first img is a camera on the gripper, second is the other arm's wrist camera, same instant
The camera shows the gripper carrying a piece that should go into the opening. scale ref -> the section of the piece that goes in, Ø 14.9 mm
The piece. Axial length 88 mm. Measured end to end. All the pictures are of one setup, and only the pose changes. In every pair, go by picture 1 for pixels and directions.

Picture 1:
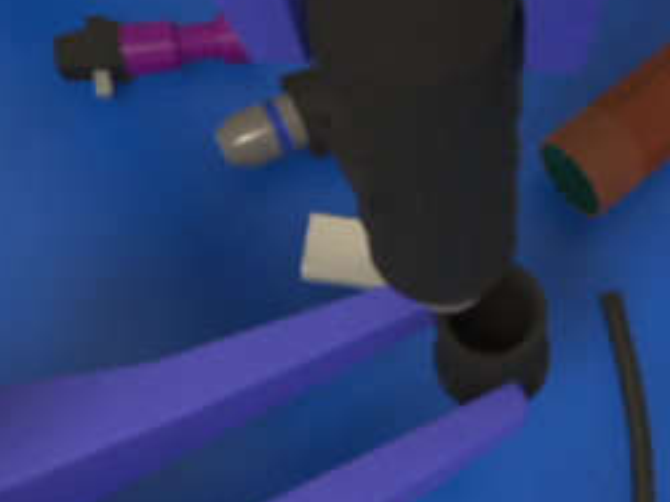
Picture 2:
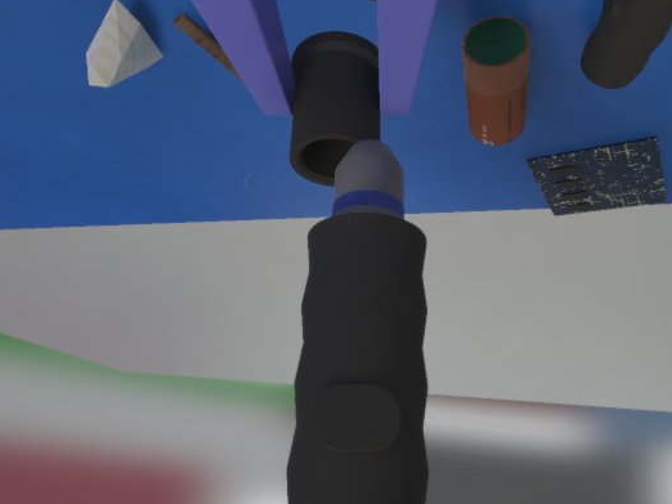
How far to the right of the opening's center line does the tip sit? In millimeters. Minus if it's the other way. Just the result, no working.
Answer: -7.2
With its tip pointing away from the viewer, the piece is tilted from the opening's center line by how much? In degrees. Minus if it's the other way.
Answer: 1
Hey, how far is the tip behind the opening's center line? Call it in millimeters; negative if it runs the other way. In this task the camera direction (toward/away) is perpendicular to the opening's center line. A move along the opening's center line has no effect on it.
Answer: 5.7
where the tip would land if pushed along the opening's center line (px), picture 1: (448, 284)

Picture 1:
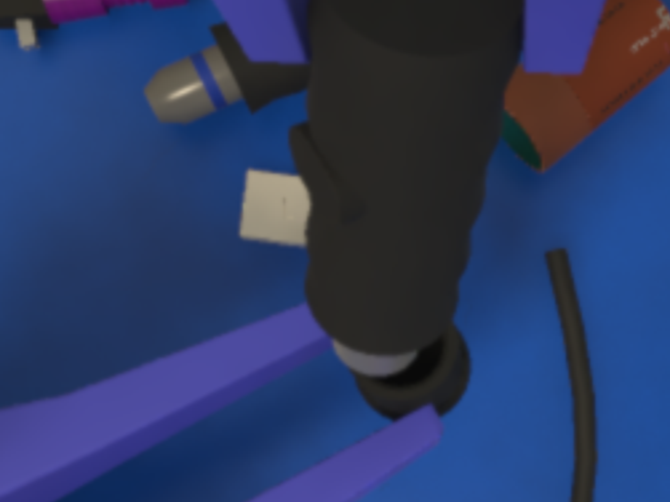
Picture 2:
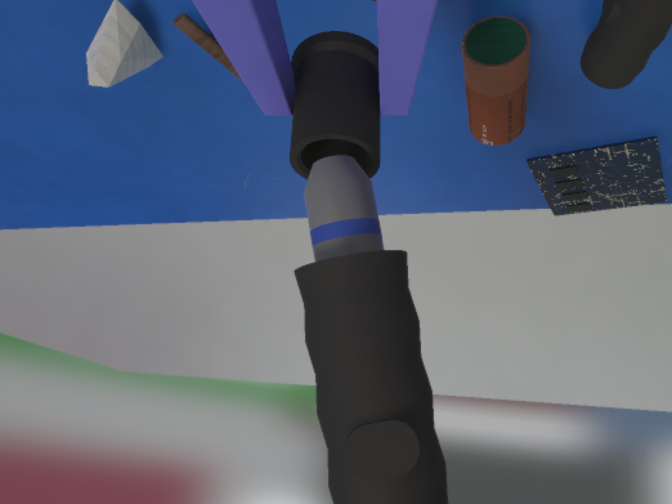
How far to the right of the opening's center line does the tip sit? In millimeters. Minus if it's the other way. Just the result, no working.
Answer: -4.2
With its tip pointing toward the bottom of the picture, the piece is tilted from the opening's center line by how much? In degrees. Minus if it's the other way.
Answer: 17
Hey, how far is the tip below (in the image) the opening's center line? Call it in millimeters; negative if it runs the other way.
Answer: 2.1
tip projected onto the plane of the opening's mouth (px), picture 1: (376, 354)

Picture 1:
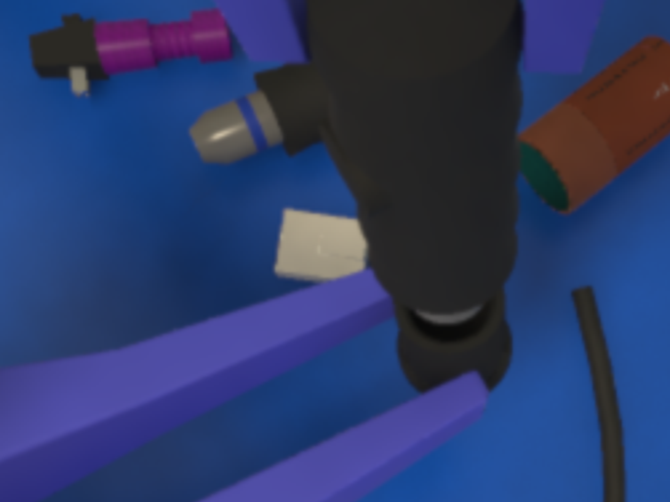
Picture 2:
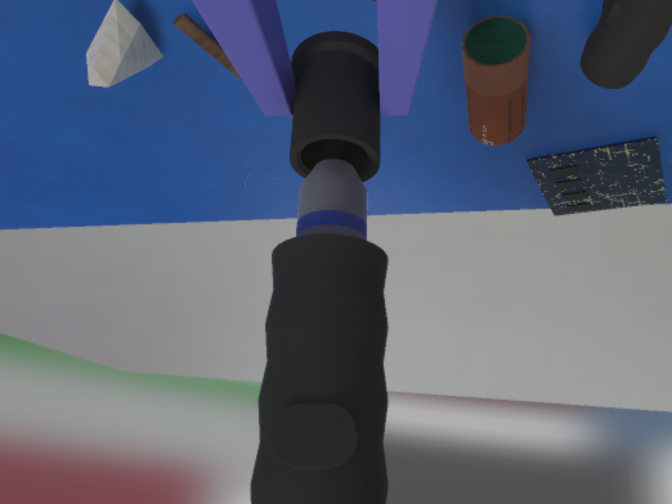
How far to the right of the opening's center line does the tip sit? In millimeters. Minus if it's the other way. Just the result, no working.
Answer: 0.0
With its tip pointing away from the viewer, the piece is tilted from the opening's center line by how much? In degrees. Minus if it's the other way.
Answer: 0
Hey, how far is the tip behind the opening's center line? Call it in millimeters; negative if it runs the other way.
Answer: 0.0
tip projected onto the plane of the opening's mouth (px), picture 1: (449, 300)

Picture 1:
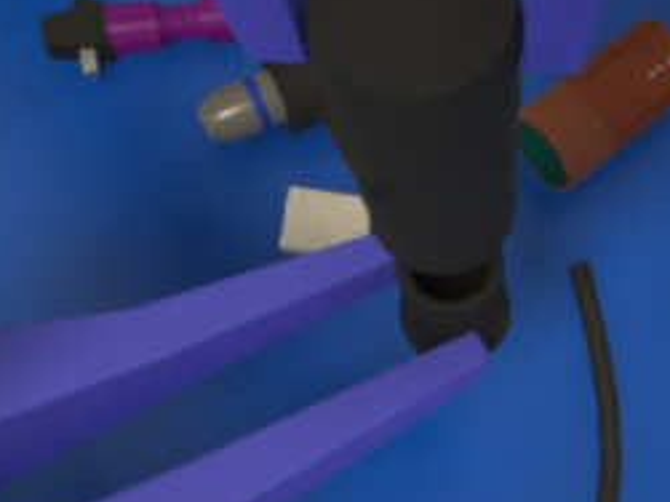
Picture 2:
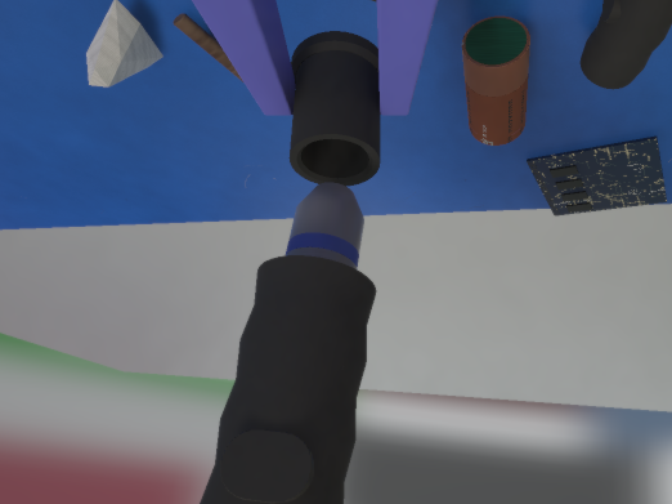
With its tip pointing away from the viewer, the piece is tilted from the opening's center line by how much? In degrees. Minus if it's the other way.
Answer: 7
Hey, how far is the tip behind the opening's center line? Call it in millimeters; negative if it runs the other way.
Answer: 0.2
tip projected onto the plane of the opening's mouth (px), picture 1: (449, 260)
